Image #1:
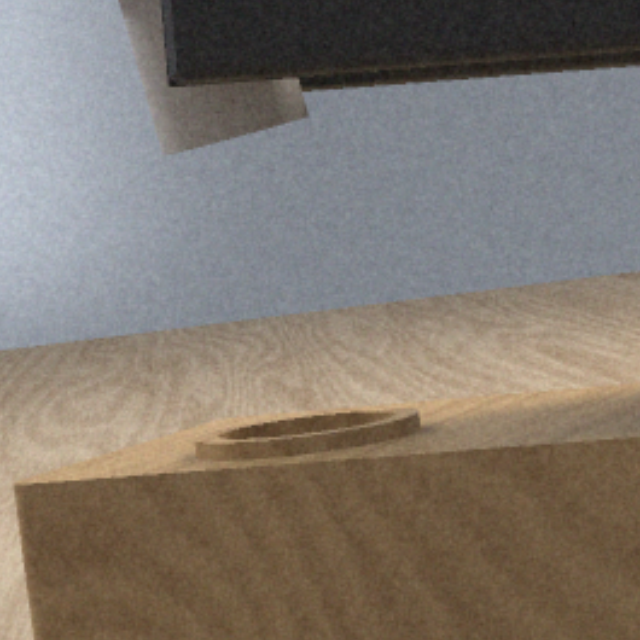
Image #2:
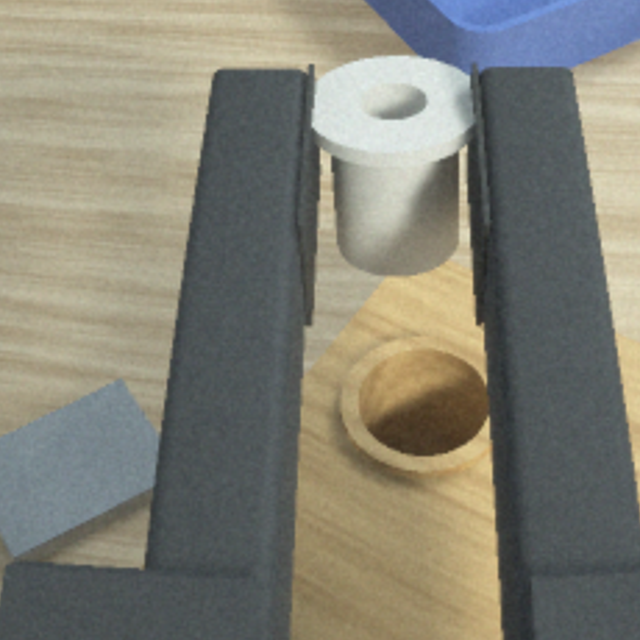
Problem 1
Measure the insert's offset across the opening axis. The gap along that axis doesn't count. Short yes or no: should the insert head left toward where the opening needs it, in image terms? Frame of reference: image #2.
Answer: No
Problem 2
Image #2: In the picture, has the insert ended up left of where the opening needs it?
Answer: Yes
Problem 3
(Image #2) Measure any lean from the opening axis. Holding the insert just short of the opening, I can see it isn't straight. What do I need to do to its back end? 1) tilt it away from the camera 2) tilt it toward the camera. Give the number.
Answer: 2
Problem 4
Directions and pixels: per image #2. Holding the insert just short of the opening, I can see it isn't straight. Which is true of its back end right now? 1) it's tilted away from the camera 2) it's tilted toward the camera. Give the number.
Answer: 1
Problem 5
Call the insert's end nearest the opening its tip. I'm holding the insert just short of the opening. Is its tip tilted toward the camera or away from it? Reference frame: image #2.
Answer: Toward the camera.
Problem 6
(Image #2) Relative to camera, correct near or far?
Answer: Near
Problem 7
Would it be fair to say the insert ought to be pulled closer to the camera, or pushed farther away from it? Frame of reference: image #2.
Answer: pulled
